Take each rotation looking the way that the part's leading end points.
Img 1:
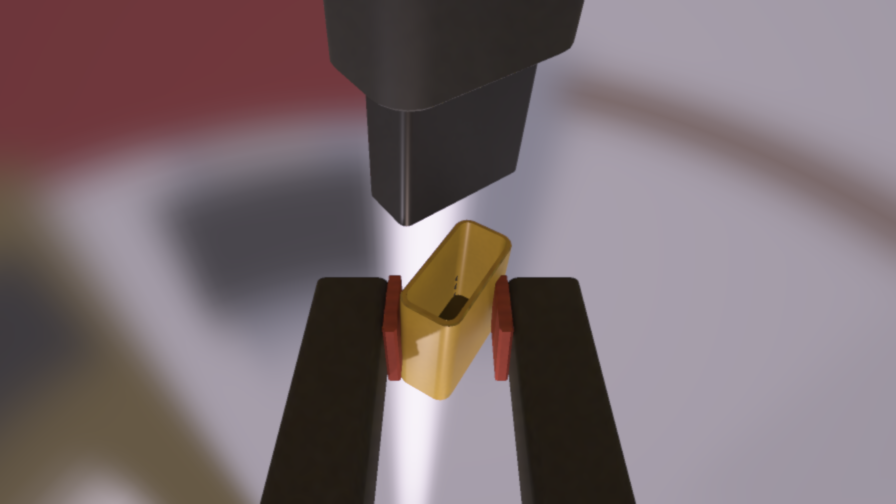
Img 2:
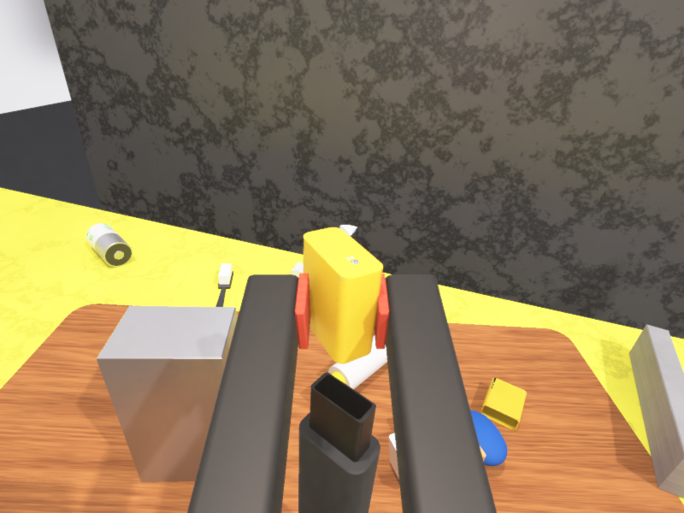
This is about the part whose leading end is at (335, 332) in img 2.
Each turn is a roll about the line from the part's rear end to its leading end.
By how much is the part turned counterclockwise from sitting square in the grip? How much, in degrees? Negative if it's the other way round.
+30
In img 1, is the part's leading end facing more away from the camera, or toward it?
toward
